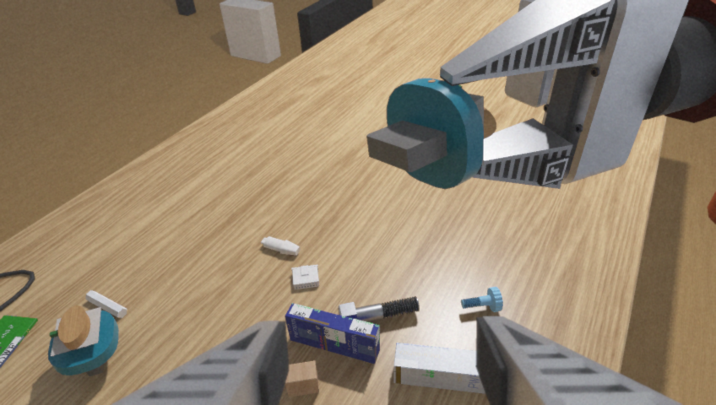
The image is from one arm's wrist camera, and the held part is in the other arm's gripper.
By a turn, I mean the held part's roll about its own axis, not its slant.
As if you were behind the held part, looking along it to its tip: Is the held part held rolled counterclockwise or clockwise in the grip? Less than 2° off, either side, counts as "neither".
clockwise
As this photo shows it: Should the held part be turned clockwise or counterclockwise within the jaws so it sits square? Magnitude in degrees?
clockwise, 11.5°
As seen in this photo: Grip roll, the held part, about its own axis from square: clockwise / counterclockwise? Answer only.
counterclockwise
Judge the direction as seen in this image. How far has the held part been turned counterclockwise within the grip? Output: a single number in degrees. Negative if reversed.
11.5
